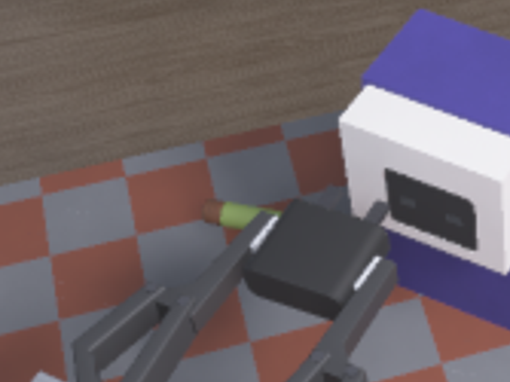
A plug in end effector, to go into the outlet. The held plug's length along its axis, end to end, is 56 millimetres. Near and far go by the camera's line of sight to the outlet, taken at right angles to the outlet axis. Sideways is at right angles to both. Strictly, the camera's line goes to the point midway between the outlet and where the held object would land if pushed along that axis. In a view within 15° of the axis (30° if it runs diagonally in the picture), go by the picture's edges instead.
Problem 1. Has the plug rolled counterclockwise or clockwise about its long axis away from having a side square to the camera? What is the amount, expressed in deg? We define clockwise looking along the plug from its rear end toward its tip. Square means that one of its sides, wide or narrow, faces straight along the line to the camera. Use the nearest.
Counterclockwise, 26 deg

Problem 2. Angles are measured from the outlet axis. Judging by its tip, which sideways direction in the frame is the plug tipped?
Left

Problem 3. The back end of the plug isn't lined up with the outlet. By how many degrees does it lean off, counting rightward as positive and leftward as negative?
+4°

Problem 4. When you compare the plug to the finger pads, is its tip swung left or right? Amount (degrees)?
Left, 4 deg

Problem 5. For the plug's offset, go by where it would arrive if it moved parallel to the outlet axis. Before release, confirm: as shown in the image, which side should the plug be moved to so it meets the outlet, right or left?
Right

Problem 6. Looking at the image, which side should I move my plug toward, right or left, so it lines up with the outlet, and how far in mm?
Right, 27.0 mm

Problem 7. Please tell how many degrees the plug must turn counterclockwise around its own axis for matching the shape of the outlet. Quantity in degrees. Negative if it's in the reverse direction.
-1

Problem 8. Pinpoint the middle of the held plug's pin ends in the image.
(360, 196)

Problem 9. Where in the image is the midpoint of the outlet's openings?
(430, 210)

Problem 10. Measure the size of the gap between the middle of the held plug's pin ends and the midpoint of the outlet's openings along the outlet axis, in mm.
6.4 mm

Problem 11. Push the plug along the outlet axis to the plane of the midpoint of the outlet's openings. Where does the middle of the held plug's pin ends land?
(368, 185)

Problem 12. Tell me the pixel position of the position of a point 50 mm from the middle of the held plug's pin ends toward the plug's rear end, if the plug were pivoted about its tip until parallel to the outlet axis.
(293, 282)
